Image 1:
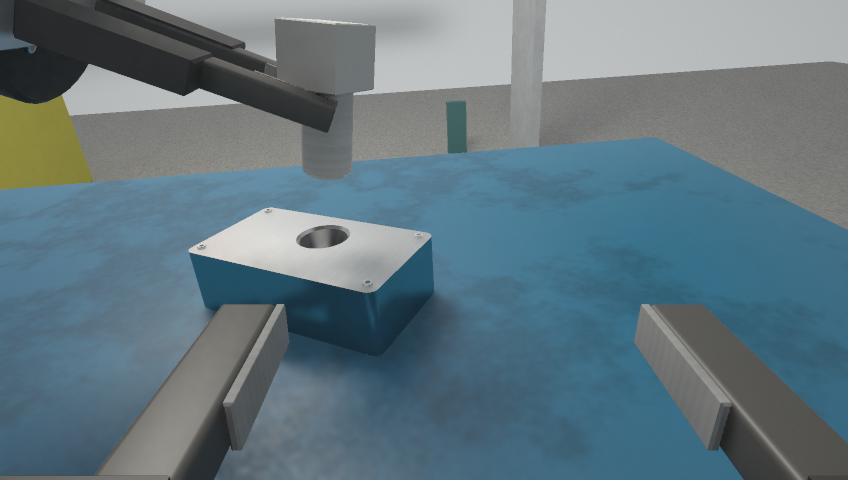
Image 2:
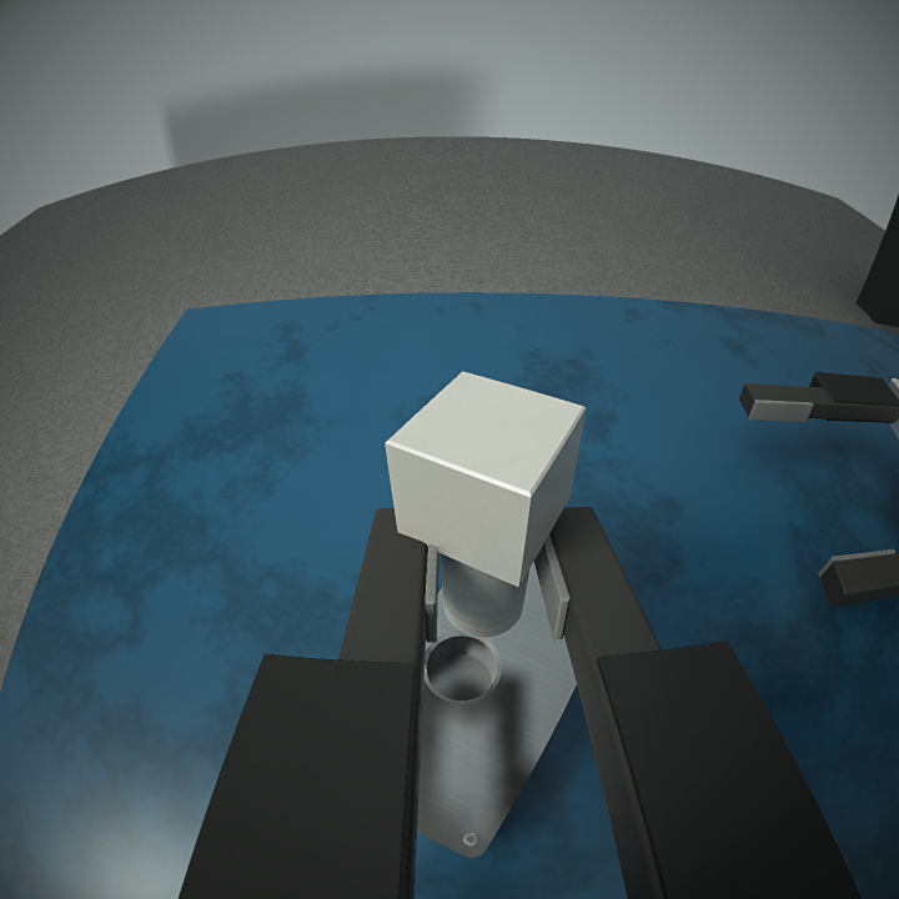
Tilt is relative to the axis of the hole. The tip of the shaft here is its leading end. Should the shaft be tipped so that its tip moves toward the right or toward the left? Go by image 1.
Its tip should move toward the right.
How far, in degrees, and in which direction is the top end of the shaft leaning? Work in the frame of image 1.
8° to the right
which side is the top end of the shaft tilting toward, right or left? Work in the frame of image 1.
right
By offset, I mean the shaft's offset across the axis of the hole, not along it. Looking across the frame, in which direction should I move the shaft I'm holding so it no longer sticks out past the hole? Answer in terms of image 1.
To the left.
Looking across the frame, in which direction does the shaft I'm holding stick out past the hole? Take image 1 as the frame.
To the right.
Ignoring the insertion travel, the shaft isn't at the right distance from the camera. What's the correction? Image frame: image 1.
Move it farther from the camera.
